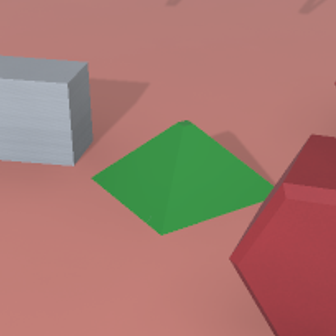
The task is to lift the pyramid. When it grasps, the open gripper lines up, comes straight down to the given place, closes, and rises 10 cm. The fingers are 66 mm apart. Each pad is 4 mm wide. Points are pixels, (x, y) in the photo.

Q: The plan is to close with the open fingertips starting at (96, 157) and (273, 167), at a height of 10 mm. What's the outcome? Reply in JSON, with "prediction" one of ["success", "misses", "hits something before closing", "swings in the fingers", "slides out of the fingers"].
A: {"prediction": "slides out of the fingers"}
